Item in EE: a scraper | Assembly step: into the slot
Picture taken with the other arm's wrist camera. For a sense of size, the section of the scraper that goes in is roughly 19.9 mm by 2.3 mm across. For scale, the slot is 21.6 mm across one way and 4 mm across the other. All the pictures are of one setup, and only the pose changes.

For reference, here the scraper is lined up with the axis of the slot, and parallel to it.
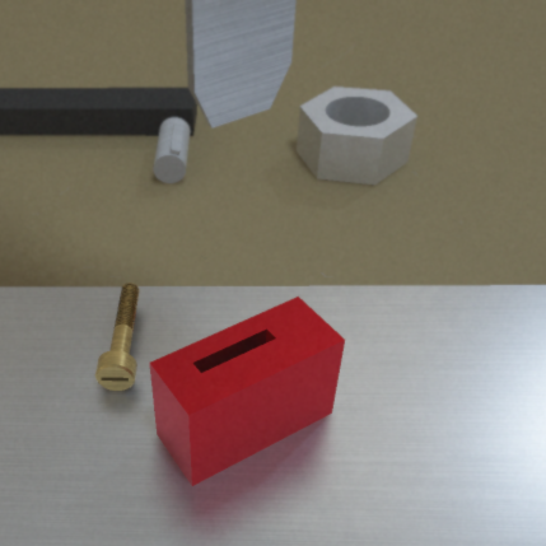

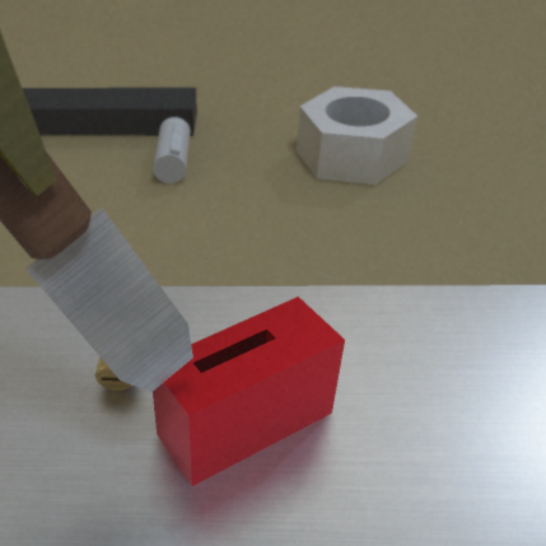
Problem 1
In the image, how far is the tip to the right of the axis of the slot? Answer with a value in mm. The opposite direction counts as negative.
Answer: -15.2
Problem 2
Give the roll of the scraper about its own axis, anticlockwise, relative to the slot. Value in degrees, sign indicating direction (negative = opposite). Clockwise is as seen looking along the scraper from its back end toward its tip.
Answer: -1
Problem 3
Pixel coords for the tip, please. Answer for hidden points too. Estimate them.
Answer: [171, 373]

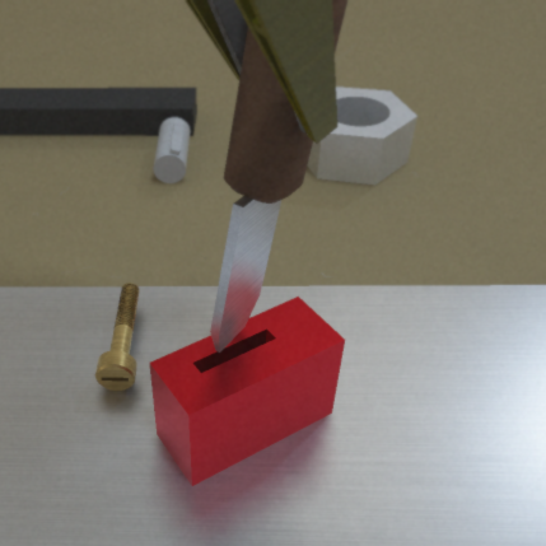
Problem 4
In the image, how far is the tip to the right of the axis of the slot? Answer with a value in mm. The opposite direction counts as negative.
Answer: -1.0
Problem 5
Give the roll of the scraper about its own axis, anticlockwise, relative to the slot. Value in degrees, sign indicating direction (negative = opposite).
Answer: 27
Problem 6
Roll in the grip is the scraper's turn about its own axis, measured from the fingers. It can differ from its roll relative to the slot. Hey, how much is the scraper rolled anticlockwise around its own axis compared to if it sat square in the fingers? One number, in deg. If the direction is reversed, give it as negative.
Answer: 25
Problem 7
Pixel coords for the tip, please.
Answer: [230, 338]

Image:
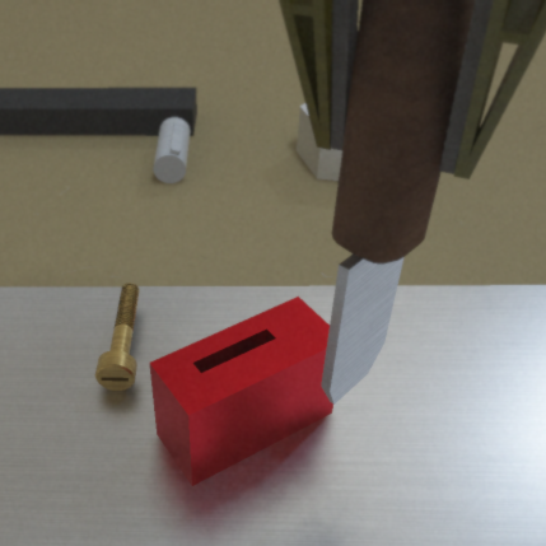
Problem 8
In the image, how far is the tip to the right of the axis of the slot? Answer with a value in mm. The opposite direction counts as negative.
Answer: 27.0
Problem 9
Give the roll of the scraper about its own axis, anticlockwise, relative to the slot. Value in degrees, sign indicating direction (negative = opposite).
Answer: 14
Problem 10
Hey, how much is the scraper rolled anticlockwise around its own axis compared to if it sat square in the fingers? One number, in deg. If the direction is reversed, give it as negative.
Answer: -19
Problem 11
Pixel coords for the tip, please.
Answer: [349, 387]

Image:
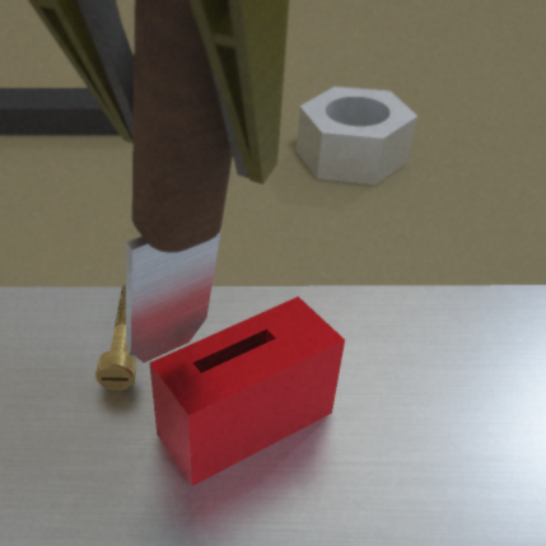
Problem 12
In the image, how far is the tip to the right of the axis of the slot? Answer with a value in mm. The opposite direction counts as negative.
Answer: -16.6
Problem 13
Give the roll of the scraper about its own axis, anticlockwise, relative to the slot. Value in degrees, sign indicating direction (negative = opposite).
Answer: 1
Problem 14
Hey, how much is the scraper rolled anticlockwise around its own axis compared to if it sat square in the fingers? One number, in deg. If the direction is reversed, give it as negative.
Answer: -25
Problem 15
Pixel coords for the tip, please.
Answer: [165, 351]

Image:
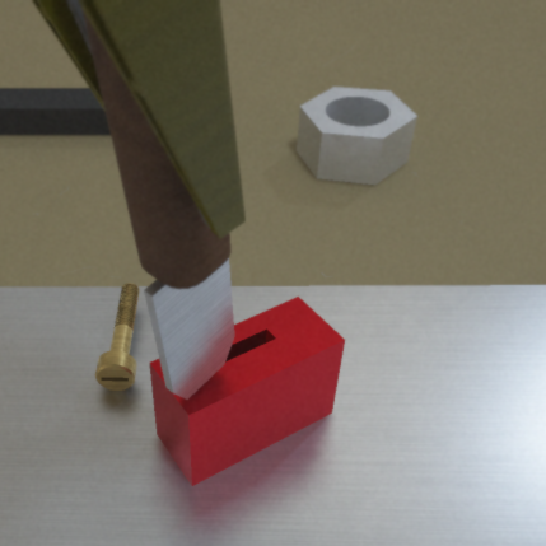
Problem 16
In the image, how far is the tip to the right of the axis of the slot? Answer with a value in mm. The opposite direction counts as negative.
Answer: -7.3
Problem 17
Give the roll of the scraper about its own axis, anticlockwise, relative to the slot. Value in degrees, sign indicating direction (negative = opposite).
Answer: 15
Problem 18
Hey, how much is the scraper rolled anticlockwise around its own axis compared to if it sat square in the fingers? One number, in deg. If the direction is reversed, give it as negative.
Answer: 15
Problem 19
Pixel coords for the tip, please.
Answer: [204, 380]

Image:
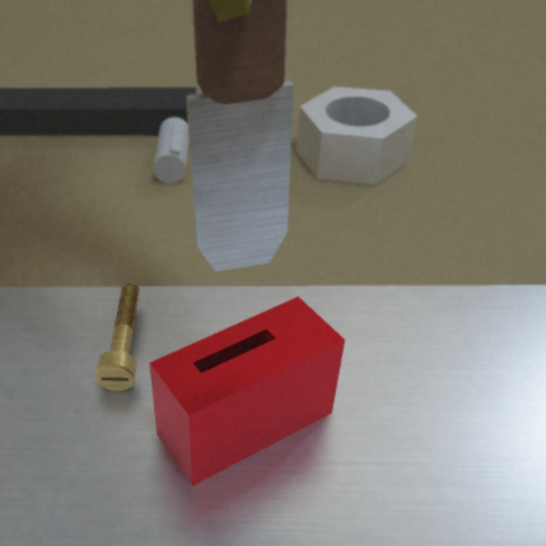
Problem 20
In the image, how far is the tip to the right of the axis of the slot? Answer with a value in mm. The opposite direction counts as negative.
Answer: 1.1
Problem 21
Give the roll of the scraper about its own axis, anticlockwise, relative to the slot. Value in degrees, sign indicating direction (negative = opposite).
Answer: -20
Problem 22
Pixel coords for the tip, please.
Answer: [241, 265]

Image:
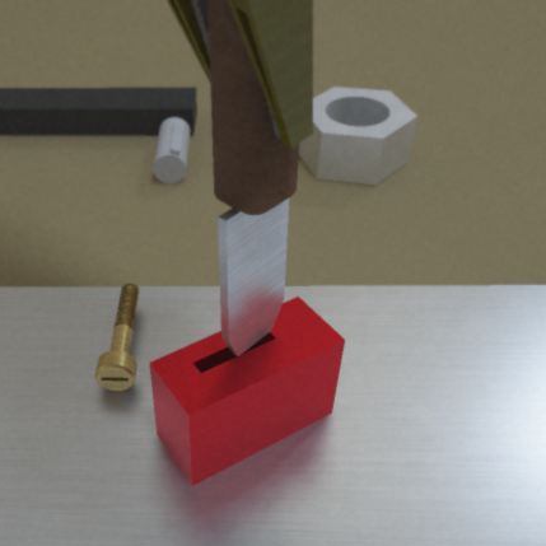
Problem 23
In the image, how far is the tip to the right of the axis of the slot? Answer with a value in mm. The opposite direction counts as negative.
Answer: 4.4
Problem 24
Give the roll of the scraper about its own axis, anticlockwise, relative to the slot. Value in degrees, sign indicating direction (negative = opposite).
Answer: 15
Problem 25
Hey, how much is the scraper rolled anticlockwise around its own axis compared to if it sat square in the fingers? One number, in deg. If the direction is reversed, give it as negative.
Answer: 15
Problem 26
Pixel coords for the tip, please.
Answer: [253, 342]
